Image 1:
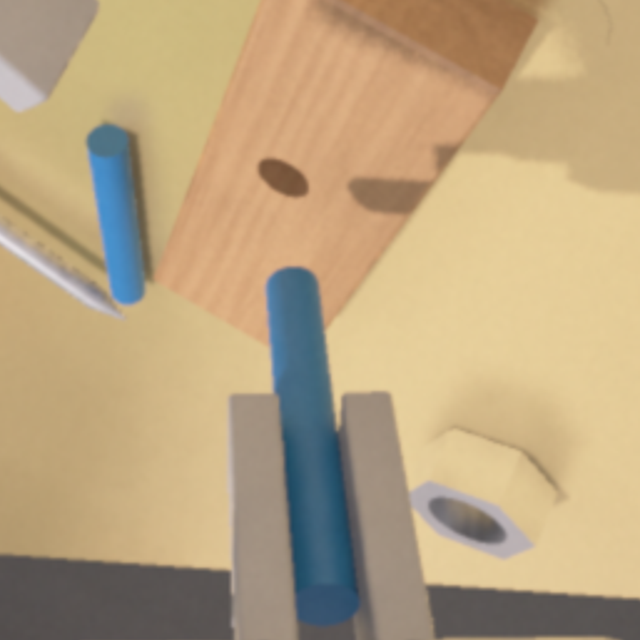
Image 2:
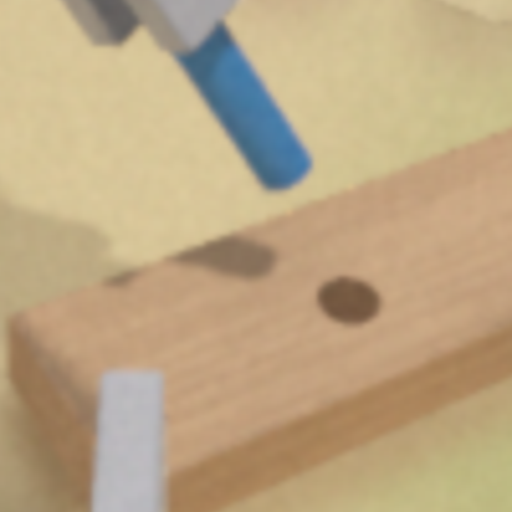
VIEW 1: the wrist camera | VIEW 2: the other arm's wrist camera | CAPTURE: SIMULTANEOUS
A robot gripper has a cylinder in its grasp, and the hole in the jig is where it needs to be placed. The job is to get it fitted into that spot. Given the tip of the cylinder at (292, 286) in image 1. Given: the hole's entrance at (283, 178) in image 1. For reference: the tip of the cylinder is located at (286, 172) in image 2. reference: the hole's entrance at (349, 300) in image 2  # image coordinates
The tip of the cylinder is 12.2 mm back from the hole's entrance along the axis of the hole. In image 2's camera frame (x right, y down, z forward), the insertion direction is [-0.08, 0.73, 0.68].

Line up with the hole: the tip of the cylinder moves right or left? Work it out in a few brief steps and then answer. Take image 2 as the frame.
Tip at (286, 172), hole at (349, 300)
Gap along the axis ≈ 12.2 mm
Pushed straight in, it lands at (272, 272)
Its miss has a component of 80.6 px left
Scale that way ≈ 11.34 px/mm
Offset = 80.6 / 11.34 = 7.1 mm
So: Right
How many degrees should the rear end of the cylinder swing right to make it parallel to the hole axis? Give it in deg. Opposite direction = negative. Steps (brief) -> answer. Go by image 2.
Tip at (286, 172)
10 mm back along its center line: (229, 85)
If it were straight, that would be at (300, 80)
The difference has a component of 70.2 px left
At about 12.46 px/mm, that's 70.2 / 12.46 = 5.6 mm
Its rear end leans asin(5.6 / 10) = 34° that way, so its tip points right
So: 34
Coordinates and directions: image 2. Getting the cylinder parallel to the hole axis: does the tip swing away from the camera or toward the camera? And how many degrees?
0°
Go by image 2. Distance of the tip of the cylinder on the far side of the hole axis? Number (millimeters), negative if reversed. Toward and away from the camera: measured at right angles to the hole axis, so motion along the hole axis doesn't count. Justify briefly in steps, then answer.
Image 2: tip at (286, 172), hole at (349, 300)
Image 1: tip at (292, 286), hole at (283, 178)
Let g be the gap along the axis, d the offset away from image 2's camera, and s the offset to the right in image 2
s ≈ -7.1 mm
In image 2 it looks 9.5 mm out along the axis: 0.69 g + 0.72 d + 0.03 s = 9.5
In image 1 it looks 5.8 mm across the axis (right is positive): 0.78 d - 0.63 s = 5.8
Solving: g = 12.3 mm, d = 1.7 mm
So: 1.7
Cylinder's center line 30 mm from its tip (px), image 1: (319, 554)
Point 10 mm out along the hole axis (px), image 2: (365, 219)
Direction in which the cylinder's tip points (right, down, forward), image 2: [0.49, 0.70, 0.52]
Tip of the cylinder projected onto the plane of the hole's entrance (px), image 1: (348, 188)
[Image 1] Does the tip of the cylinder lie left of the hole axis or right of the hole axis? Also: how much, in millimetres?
Right, 5.9 mm
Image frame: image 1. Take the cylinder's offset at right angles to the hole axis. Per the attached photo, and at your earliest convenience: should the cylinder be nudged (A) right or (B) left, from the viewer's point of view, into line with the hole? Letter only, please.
B
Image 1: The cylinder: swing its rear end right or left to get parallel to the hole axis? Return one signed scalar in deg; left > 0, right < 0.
21
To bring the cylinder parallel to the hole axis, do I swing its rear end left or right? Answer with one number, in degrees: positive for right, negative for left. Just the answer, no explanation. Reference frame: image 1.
-21
